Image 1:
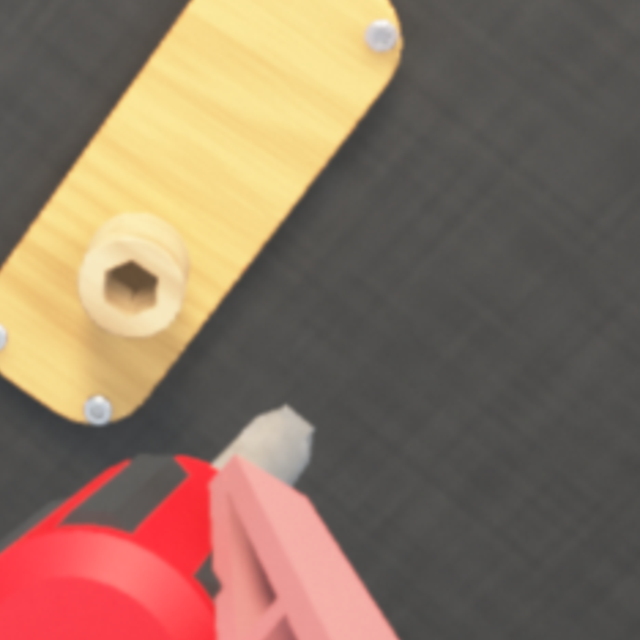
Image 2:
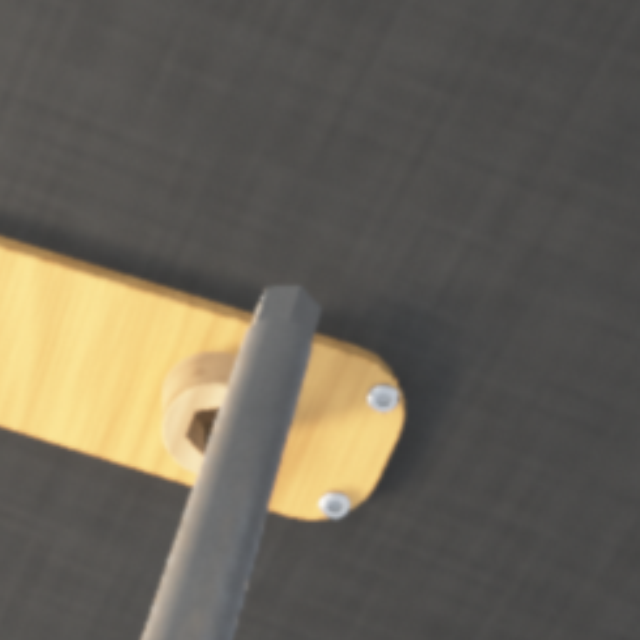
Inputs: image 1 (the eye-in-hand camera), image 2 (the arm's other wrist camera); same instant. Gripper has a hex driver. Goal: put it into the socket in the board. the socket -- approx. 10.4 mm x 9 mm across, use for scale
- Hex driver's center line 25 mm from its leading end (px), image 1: (259, 467)
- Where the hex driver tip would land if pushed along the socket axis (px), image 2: (282, 270)
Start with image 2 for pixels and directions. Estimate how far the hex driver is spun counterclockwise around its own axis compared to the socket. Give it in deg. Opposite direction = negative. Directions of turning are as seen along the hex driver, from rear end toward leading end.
0
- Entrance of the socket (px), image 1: (130, 288)
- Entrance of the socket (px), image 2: (215, 431)
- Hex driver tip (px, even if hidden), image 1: (283, 437)
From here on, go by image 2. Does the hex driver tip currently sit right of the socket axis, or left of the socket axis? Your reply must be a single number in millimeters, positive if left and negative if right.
-14
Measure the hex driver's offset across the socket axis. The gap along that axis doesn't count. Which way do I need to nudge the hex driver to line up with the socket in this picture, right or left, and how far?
Left, 14 mm
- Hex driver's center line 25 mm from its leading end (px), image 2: (258, 408)
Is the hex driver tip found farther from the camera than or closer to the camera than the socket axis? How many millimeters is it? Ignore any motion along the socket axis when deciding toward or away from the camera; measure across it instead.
27 mm closer
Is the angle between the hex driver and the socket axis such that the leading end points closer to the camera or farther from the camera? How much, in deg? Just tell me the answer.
9° closer
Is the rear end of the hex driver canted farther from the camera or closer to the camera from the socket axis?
Farther
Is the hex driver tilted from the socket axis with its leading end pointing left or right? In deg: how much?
15° right
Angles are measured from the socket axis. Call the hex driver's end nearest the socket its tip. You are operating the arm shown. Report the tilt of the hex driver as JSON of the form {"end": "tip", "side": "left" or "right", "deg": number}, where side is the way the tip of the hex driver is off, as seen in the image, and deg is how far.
{"end": "tip", "side": "right", "deg": 15}
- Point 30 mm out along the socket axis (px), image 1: (107, 363)
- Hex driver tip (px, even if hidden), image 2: (289, 307)
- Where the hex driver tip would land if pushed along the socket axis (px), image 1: (285, 397)
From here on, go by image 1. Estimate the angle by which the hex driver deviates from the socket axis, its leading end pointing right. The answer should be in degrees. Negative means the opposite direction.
9
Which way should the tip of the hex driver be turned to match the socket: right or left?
Left
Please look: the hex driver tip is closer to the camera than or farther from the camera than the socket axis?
Farther
